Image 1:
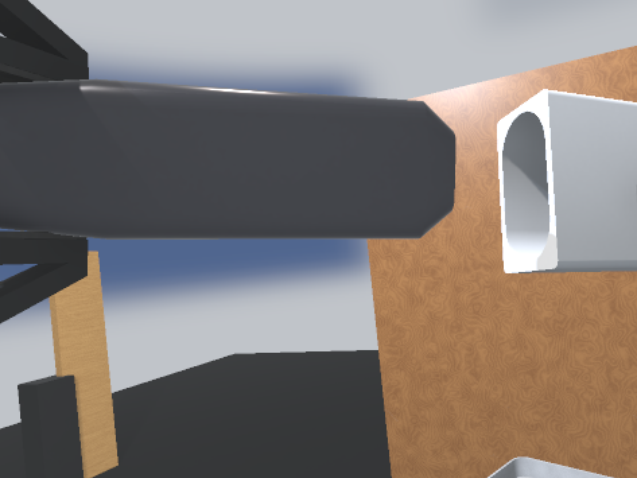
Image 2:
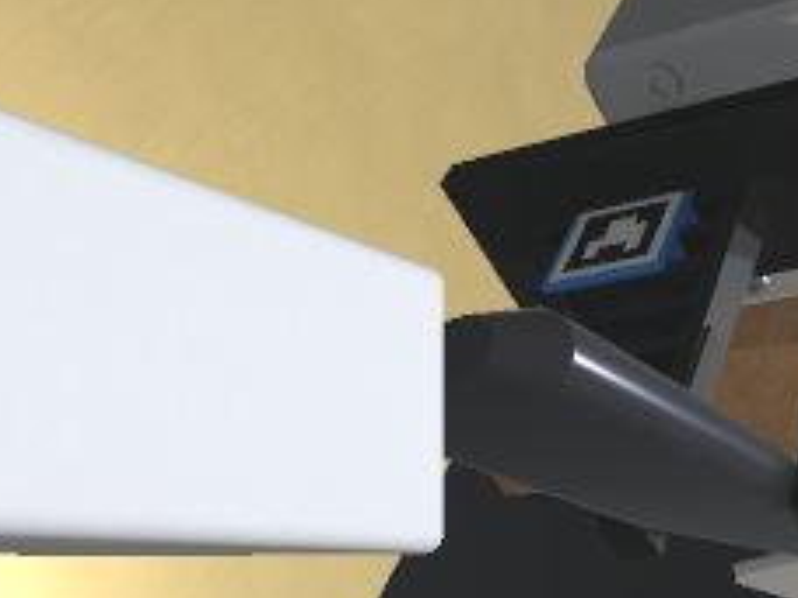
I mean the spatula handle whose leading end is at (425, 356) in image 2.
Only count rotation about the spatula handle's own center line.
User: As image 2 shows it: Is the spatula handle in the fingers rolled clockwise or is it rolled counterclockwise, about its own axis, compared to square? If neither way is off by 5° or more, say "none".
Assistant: counterclockwise
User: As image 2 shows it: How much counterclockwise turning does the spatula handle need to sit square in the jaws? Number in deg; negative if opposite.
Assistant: -7
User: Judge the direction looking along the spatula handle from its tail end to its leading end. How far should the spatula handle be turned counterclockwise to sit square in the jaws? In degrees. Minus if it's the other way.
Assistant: 7
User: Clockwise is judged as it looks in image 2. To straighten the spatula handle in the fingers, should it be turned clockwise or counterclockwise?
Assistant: clockwise
